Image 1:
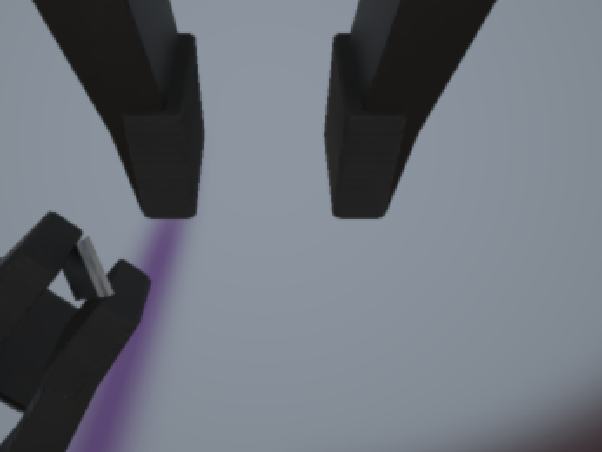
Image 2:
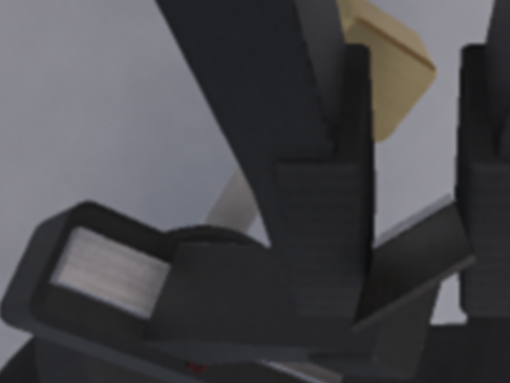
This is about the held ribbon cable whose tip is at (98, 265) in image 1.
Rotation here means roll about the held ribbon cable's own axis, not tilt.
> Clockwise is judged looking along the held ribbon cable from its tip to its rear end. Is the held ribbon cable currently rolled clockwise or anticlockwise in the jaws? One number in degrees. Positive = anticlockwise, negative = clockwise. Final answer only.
-31

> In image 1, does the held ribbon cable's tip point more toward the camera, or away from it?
toward
